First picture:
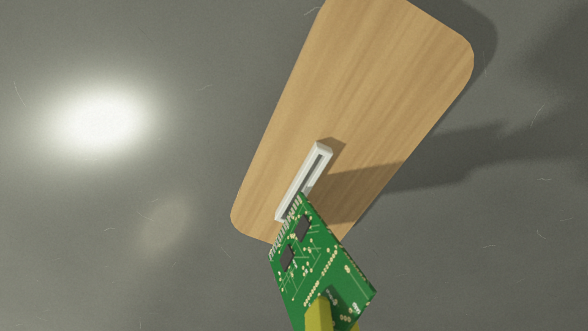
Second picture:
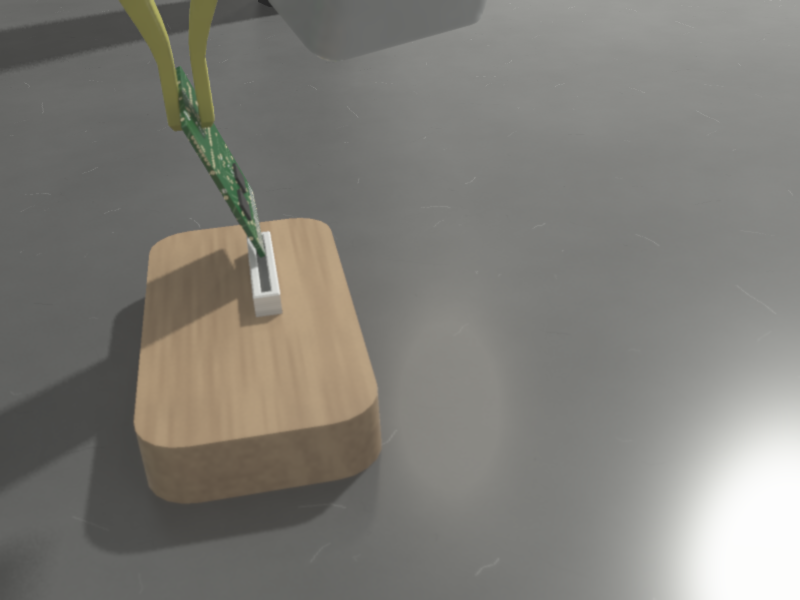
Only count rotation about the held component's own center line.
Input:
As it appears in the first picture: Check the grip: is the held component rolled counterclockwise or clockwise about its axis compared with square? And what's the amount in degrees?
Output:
Counterclockwise, 1.8 degrees
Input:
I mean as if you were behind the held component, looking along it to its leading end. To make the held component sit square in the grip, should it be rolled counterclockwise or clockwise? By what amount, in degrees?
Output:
Clockwise, 1.8 degrees
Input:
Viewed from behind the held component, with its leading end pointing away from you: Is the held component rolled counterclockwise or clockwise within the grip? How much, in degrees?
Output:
Counterclockwise, 1.8 degrees
